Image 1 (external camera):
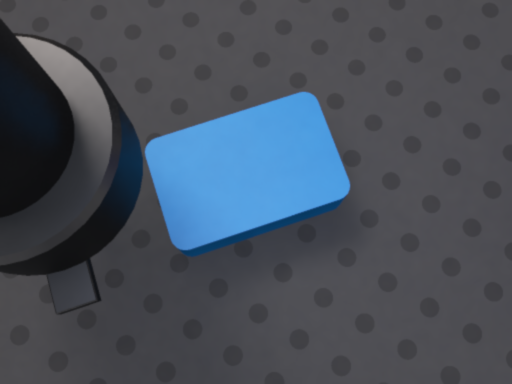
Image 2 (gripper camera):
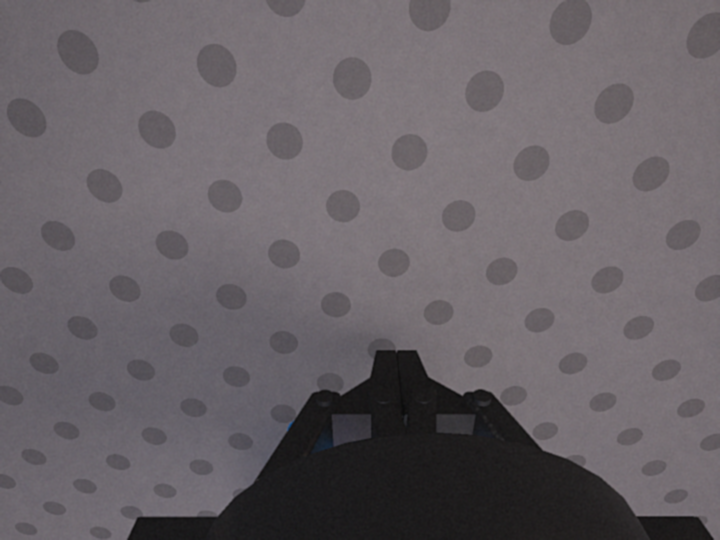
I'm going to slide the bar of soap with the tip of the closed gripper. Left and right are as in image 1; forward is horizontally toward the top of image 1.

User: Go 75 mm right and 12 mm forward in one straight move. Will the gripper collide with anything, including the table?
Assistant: Yes
